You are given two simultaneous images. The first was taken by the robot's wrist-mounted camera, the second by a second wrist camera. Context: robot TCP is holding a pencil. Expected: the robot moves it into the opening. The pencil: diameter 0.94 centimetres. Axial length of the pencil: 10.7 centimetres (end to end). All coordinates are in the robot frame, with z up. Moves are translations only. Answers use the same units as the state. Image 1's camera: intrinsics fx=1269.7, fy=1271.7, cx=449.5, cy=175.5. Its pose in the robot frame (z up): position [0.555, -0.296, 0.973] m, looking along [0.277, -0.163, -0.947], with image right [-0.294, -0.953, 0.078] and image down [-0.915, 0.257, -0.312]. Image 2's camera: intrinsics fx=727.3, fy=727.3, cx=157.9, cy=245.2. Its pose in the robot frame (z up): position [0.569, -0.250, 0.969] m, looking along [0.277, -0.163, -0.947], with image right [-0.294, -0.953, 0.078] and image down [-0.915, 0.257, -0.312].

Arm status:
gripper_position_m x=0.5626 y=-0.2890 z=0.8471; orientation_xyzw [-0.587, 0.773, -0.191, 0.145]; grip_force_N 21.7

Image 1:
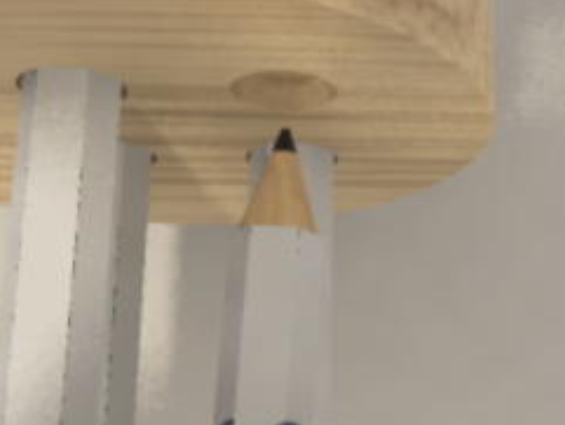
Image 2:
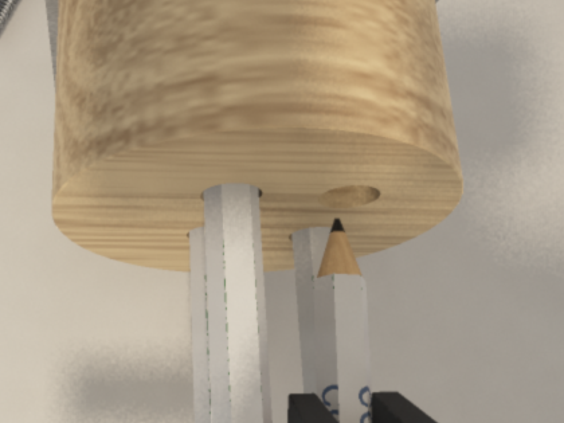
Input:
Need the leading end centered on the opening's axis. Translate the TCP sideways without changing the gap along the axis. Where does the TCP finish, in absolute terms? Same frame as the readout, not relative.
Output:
x=0.5626 y=-0.2891 z=0.8538
